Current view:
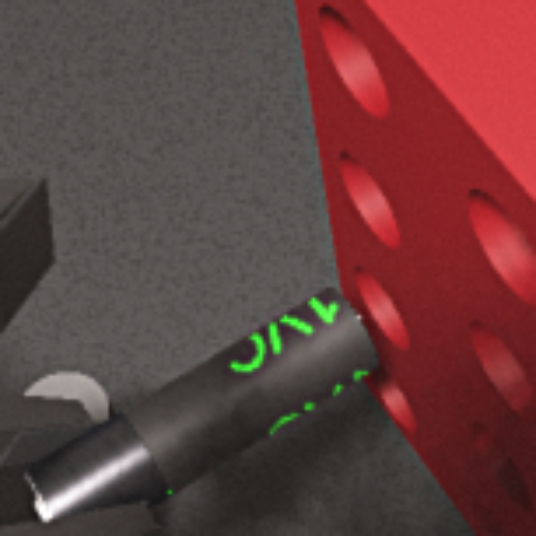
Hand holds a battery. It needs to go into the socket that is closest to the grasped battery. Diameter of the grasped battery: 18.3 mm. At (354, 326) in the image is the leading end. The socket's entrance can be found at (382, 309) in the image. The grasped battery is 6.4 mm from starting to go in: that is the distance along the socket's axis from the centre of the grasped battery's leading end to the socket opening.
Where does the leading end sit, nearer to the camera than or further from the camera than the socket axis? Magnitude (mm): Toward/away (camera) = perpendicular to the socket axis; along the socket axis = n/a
Unclear from this view: probably between 6 mm nearer and 8 mm further. A closer look or another angle would help.

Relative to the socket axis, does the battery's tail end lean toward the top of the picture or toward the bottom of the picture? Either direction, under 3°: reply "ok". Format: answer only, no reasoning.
ok
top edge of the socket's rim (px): (356, 266)
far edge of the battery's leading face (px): (346, 331)
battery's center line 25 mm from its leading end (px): (241, 395)
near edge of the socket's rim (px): (391, 303)
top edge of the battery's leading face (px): (329, 285)
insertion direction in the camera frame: [0.81, -0.49, 0.32]
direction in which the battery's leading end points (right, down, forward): [0.81, -0.49, 0.32]
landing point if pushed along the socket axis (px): (382, 309)
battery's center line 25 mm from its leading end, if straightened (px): (241, 395)
